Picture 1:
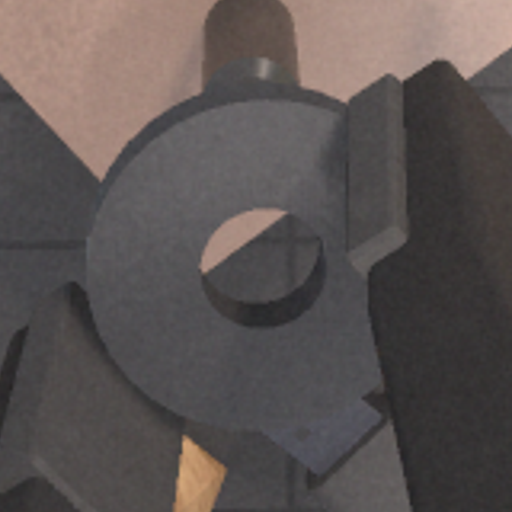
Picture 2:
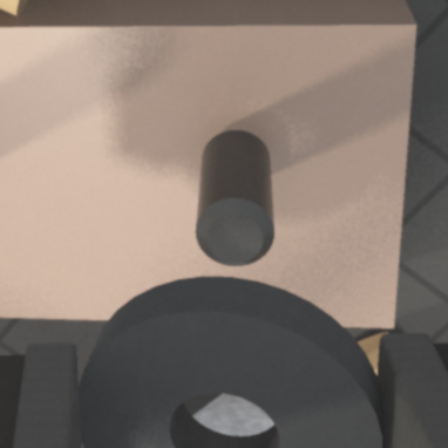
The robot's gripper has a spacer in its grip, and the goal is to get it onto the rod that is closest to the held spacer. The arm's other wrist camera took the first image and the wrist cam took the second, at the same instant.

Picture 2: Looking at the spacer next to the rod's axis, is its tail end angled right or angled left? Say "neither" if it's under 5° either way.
Left
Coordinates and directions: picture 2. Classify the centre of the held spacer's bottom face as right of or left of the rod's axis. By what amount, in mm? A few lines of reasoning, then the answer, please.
Leading end at (231, 395), rod at (234, 238)
Gap along the axis ≈ 29.7 mm
Pushed straight on, it lands at (234, 238)
Its miss has a component of 0.5 px left
Scale that way ≈ 7.97 px/mm
Offset = 0.5 / 7.97 = 0.1 mm
Answer: 0.1 mm left
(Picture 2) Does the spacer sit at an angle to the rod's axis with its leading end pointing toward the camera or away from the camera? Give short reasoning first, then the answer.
If it were straight, the spacer would be seen about 40° from end-on
It's seen about 43° from end-on
Its tail end leans 43 - 40 = 3° away from the camera, so its leading end points toward the camera
Answer: Toward
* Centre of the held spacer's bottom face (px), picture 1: (258, 245)
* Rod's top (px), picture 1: (252, 109)
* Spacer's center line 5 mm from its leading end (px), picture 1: (263, 266)
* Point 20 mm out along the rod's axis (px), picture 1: (255, 196)
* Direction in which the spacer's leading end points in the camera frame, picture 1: [-0.14, -0.24, 0.96]
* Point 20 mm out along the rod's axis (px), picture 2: (233, 335)
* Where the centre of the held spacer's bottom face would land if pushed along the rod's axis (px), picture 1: (252, 109)
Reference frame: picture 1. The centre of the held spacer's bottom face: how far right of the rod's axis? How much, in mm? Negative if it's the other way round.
0.1
